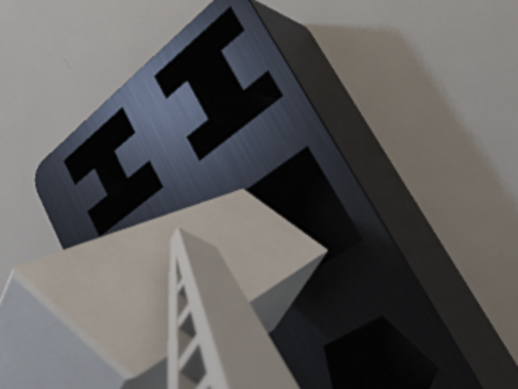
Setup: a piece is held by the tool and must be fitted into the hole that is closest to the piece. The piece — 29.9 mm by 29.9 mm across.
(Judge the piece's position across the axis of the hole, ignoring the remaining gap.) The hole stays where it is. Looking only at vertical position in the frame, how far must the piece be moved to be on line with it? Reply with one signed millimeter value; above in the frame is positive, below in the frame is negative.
+10.7 mm

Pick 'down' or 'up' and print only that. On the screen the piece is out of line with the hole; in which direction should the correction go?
up

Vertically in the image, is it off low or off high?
Low

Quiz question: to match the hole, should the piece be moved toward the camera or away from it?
Toward it

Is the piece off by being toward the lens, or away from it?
Away from the lens, 2.4 mm.

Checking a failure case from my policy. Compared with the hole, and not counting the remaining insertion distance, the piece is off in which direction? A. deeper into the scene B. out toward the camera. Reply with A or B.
A

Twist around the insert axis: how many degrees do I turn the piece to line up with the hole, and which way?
22.5°, clockwise

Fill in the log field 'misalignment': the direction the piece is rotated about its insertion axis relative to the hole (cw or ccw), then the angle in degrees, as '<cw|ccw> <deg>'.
ccw 22.5

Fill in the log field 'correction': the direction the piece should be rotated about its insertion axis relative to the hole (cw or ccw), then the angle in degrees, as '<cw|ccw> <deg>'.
cw 22.5

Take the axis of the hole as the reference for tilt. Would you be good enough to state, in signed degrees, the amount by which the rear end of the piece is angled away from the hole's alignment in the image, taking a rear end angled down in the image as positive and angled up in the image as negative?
+10.1°

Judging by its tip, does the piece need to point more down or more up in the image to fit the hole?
down
